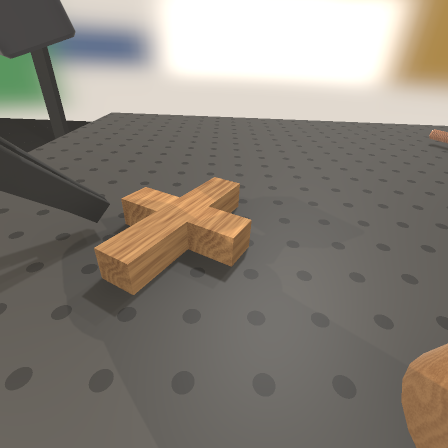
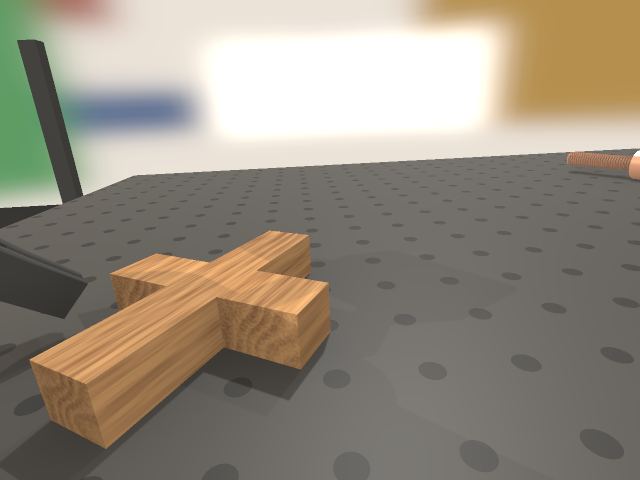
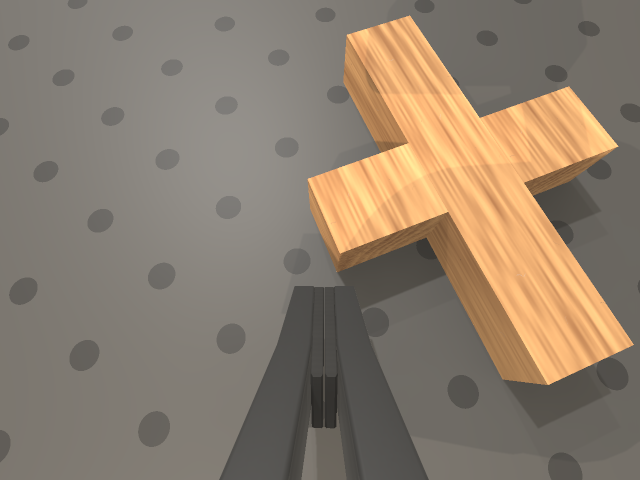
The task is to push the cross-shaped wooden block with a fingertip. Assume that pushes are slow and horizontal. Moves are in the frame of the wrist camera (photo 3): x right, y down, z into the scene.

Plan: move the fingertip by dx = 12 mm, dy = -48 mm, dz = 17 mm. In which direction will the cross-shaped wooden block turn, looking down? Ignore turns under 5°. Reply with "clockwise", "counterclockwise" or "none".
clockwise

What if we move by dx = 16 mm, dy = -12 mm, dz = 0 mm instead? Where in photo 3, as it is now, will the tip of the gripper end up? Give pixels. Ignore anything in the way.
[382, 265]
